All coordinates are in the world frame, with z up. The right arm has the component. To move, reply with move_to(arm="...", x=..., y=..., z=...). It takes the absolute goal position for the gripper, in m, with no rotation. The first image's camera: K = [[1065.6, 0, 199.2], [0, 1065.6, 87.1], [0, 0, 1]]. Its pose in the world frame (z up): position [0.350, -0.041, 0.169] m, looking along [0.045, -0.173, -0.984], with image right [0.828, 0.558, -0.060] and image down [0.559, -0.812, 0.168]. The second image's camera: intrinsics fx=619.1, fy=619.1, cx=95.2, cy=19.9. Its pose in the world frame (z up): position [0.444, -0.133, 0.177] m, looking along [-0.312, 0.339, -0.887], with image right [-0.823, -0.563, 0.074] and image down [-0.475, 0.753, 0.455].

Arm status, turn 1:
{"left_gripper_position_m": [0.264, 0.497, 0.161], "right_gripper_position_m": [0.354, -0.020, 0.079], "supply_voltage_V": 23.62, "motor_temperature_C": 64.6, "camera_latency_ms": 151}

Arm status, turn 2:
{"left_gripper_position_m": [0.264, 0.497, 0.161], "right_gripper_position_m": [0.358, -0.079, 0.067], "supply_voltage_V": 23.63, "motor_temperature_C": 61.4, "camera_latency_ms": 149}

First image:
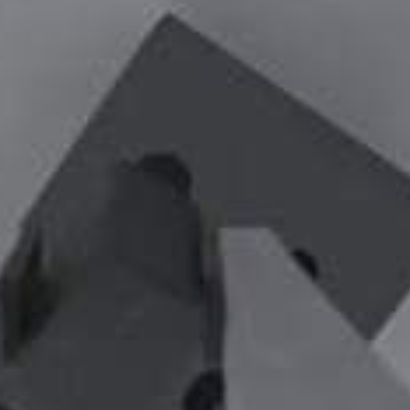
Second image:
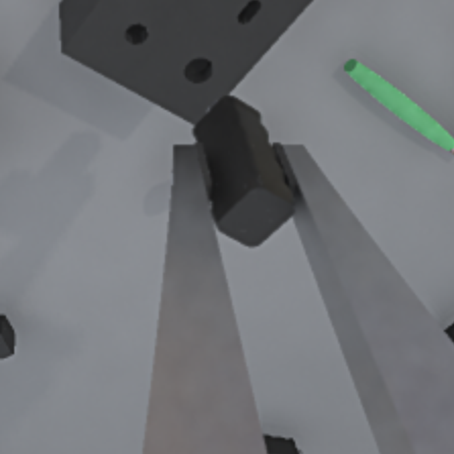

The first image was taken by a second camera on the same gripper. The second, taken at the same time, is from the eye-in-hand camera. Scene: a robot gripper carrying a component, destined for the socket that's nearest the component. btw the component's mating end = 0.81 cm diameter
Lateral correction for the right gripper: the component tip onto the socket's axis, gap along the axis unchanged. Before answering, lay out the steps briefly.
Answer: Now at [0.358, -0.079, 0.067]
Move by [0.001, 0.001, 0.000]
x: 0.358 + 0.001 = 0.359
y: -0.079 + 0.001 = -0.078
z: 0.067 + 0.000 = 0.067
Answer: move_to(arm="right", x=0.359, y=-0.078, z=0.067)
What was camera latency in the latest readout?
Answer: 149 ms
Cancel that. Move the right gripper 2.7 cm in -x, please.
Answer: move_to(arm="right", x=0.331, y=-0.079, z=0.067)
